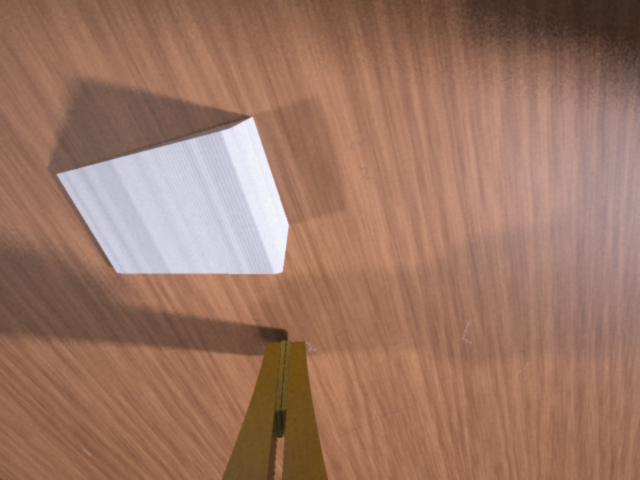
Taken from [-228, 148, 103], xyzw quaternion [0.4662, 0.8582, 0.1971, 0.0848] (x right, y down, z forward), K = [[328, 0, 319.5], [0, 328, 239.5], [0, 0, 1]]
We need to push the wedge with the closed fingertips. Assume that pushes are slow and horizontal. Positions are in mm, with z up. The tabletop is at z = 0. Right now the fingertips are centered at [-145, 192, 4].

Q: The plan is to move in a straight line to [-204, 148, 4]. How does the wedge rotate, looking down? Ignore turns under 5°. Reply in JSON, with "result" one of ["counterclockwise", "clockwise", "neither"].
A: {"result": "counterclockwise"}

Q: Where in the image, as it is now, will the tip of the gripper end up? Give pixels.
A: [262, 164]

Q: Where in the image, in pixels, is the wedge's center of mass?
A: [195, 203]

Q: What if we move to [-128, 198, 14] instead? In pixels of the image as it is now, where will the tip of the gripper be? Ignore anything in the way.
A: [277, 406]

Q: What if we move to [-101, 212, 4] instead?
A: [276, 433]
